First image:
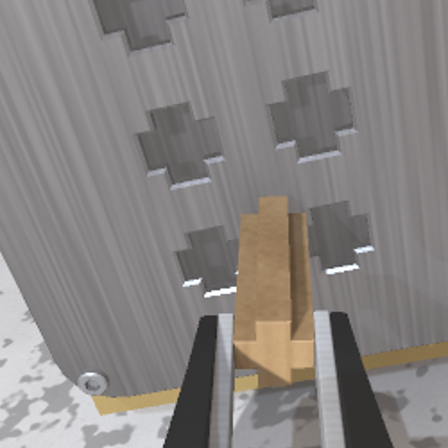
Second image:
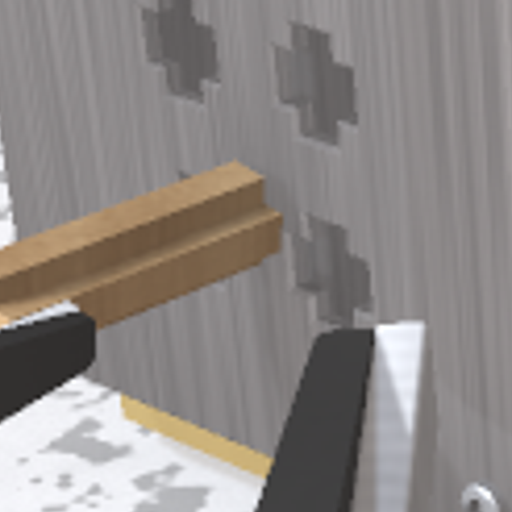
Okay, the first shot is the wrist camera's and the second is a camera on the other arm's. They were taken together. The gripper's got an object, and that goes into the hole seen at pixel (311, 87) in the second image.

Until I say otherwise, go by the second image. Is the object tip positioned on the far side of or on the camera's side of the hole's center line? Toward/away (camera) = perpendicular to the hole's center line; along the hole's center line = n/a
far side
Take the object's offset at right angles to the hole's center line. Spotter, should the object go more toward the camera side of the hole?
Yes
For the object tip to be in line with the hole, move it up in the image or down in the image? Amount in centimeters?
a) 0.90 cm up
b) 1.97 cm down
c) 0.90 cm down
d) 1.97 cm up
a
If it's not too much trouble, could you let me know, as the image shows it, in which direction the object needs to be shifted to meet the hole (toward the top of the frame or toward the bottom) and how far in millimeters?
Toward the top of the frame, 9.0 mm
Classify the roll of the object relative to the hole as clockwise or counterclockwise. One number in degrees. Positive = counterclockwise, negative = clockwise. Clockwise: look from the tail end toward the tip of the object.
-11
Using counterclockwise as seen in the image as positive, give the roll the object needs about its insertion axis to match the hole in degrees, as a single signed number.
11
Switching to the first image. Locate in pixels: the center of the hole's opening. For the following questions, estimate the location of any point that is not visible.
(312, 118)
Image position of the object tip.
(273, 225)
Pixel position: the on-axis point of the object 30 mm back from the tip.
(274, 342)
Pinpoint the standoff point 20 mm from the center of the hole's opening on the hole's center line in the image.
(321, 179)
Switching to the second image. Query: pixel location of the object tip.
(249, 212)
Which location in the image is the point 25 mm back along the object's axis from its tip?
(45, 291)
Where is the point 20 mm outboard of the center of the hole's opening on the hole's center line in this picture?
(148, 147)
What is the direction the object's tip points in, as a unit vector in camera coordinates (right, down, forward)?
[0.66, -0.39, 0.65]
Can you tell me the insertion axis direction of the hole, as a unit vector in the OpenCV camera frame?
[0.65, -0.40, 0.65]
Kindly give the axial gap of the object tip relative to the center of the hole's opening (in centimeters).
0.19 cm
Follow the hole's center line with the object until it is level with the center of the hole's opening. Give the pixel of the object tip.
(264, 206)
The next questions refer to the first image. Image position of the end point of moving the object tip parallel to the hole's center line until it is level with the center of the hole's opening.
(273, 219)
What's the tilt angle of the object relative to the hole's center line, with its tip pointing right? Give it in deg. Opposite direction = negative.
1
